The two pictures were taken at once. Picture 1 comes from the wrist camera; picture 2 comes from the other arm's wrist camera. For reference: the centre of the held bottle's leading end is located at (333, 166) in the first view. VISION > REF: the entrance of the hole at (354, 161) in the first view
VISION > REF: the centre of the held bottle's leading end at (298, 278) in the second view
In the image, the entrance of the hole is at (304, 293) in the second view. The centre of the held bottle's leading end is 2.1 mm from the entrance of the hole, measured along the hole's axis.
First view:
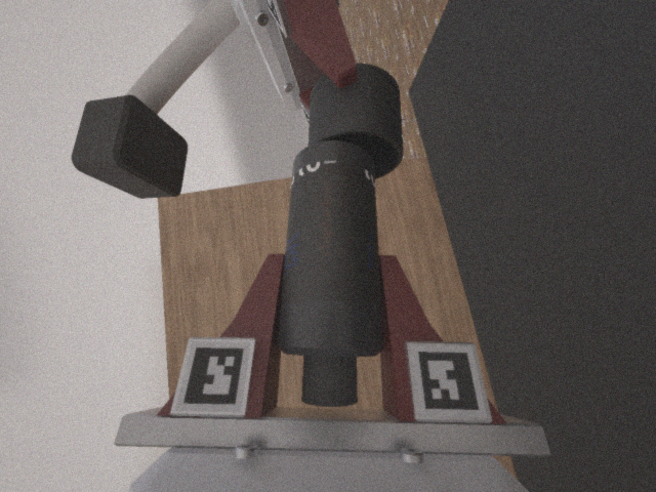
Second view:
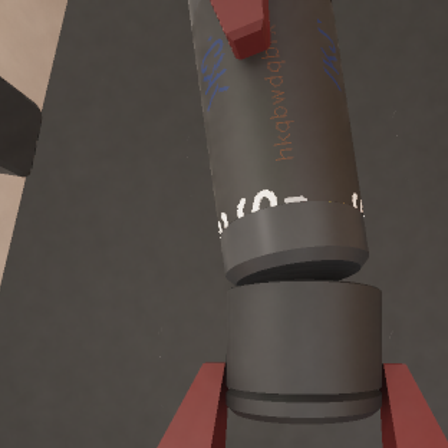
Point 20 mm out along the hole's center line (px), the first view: (354, 209)
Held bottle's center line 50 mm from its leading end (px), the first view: (331, 293)
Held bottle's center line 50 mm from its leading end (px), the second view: (267, 59)
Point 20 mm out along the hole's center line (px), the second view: (304, 211)
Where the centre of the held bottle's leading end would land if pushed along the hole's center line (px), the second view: (298, 287)
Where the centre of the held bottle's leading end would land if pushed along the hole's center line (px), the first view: (333, 161)
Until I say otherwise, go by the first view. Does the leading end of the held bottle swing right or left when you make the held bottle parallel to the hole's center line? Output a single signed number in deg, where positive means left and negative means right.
0
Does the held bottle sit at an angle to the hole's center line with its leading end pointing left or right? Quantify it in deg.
0°
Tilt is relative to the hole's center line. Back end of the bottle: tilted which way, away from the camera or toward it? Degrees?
Toward the camera, 8°
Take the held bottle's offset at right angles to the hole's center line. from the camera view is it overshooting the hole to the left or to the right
to the left
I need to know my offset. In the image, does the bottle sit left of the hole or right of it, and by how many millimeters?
Left of it, 8 mm
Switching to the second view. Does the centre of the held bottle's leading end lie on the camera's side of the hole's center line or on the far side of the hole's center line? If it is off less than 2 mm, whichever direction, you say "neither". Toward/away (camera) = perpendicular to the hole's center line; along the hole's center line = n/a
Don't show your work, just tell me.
Camera's side
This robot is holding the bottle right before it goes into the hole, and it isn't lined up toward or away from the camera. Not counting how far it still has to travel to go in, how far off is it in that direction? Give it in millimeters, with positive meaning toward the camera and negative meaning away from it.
+8 mm
